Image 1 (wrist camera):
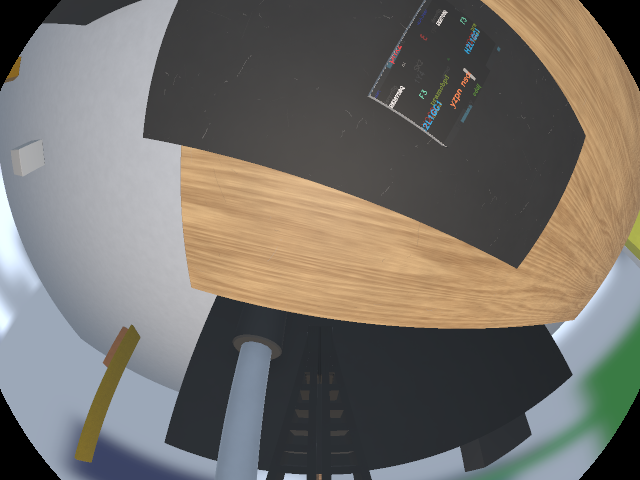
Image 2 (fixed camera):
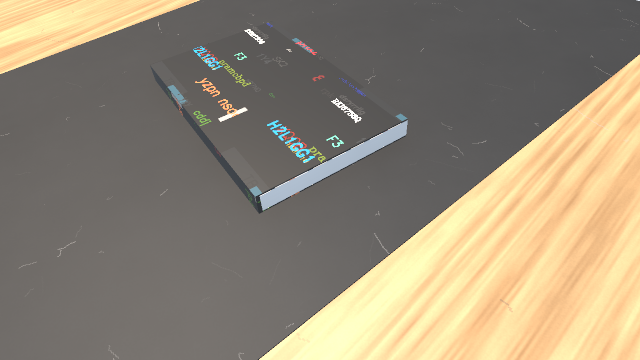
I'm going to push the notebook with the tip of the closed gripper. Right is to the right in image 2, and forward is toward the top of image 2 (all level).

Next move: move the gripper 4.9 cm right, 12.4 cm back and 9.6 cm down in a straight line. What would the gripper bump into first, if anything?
Nothing
